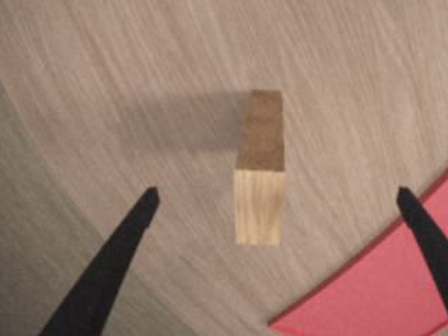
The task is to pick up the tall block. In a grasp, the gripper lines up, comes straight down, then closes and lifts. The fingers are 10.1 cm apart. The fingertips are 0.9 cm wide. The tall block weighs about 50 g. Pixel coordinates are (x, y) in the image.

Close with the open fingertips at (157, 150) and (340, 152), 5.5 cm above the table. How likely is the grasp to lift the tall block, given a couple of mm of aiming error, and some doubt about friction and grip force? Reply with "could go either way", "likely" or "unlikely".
likely
